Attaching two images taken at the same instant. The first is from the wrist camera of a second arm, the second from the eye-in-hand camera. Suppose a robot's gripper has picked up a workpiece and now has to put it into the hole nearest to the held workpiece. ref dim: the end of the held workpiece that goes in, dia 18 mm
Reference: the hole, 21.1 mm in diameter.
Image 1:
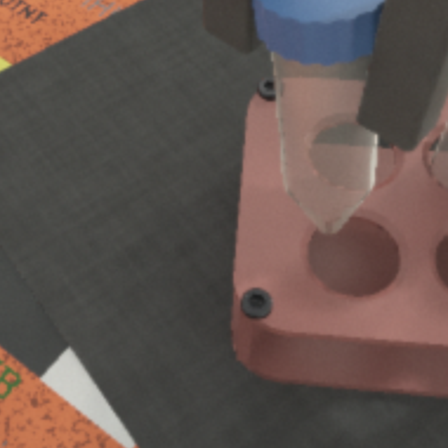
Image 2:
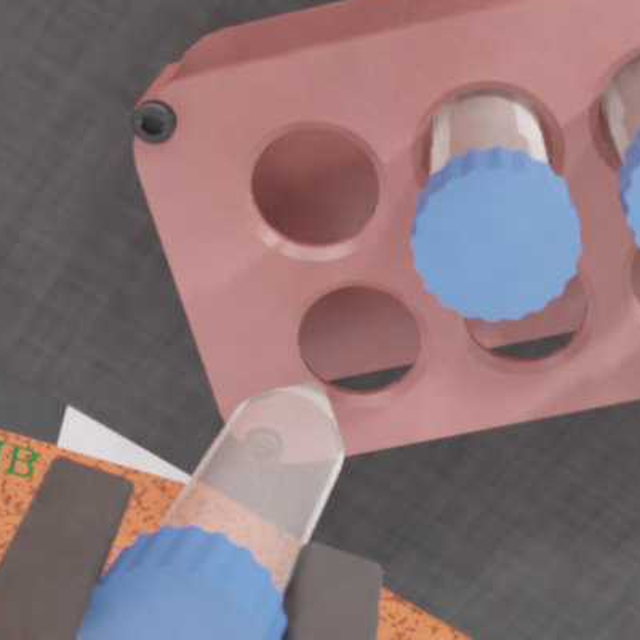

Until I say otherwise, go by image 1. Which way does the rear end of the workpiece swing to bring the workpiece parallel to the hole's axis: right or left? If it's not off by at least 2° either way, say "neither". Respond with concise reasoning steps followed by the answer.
Tip at x=329, y=226
50 mm back along its center line: x=326, y=41
If it were straight, that would be at x=368, y=63
The difference has a component of 47.3 px left
At about 6.19 px/mm, that's 47.3 / 6.19 = 7.6 mm
Its rear end leans asin(7.6 / 50) = 9° that way, so its tip points right
Answer: right
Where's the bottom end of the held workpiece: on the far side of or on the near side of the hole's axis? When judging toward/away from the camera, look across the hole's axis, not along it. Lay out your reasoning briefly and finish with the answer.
Image 1: tip at x=329, y=226, hole at x=354, y=252
Image 2: tip at x=312, y=394, hole at x=358, y=345
Let g be the gap along the axis, d the offset away from image 1's camera, and s the offset to the right in image 1
s ≈ -6.8 mm
In image 1 it looks 3.7 mm out along the axis: 0.52 g + 0.85 d + 0.03 s = 3.7
In image 2 it looks 8.8 mm out along the axis: 0.49 g - 0.86 d - 0.13 s = 8.8
Solving: g = 11.7 mm, d = -2.6 mm
Answer: near side
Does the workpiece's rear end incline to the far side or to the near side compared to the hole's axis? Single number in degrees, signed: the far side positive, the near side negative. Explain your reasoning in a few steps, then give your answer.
If it were straight, the workpiece would be seen about 33° from end-on
It's seen about 38° from end-on
Its rear end leans 38 - 33 = 5° to the far side, so its tip points to the near side
Answer: 5
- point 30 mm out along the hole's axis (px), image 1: x=378, y=175
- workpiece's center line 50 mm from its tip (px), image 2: x=208, y=583
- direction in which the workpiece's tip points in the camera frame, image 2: [0.18, -0.28, 0.94]
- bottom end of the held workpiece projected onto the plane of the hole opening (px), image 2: x=319, y=358
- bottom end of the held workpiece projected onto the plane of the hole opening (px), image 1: x=322, y=253
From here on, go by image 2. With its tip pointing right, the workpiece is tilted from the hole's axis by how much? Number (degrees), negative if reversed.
9
